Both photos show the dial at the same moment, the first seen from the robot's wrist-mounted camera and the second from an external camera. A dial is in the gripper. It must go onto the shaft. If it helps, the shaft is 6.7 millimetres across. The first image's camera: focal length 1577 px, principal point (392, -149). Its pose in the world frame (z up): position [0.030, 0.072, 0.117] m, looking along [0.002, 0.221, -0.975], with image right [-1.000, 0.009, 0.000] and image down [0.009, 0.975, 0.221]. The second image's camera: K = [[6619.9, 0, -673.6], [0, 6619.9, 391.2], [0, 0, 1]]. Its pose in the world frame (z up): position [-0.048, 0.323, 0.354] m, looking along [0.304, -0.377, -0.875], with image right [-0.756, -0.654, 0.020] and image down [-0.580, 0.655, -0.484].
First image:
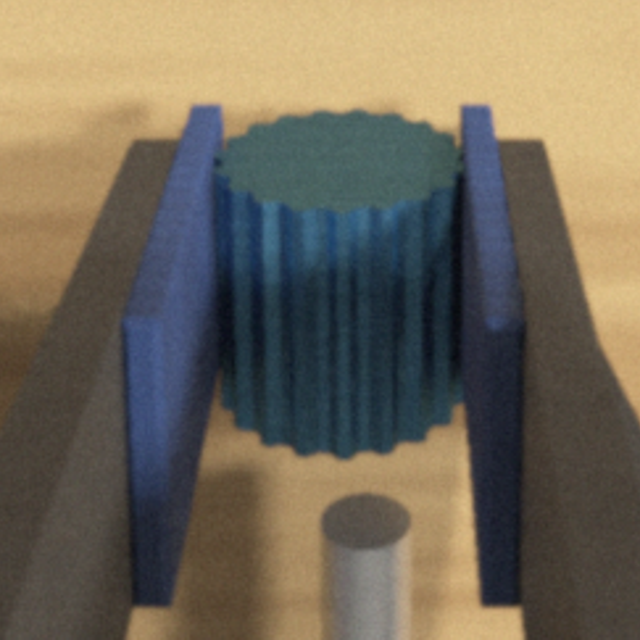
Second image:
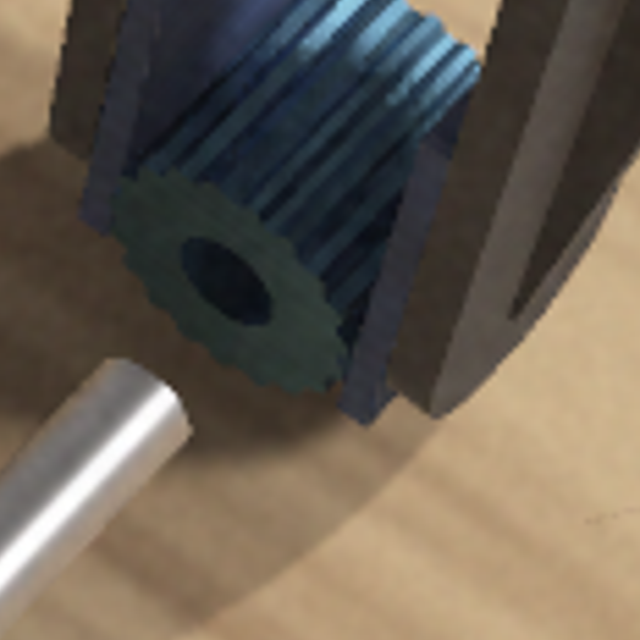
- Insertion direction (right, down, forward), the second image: [-0.66, 0.65, -0.37]
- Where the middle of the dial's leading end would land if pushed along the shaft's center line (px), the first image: (343, 512)
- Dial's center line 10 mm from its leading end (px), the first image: (342, 260)

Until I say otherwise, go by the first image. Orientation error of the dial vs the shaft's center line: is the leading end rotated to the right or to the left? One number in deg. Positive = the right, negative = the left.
0.0

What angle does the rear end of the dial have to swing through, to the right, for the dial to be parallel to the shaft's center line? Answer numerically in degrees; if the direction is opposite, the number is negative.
0.0
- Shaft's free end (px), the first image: (365, 521)

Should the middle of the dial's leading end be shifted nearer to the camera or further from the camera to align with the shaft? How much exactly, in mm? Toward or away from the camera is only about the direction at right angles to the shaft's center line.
1.1 mm nearer

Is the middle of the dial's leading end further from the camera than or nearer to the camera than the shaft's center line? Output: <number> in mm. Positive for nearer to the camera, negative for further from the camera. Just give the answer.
-1.1
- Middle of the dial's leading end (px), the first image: (343, 387)
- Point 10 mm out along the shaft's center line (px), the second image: (247, 291)
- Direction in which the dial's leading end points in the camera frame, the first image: [0.00, 0.98, 0.22]
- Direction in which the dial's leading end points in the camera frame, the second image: [-0.66, 0.65, -0.37]
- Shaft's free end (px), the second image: (143, 401)
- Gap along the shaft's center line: 10.2 mm

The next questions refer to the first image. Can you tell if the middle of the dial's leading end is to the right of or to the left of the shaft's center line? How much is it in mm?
1.6 mm left
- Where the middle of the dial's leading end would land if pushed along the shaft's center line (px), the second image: (120, 394)
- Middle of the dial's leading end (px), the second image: (226, 281)
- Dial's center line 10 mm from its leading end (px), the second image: (328, 174)

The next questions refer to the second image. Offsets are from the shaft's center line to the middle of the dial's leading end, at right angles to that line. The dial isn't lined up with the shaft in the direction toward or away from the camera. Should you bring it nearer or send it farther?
Nearer

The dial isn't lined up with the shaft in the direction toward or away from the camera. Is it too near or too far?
Too far
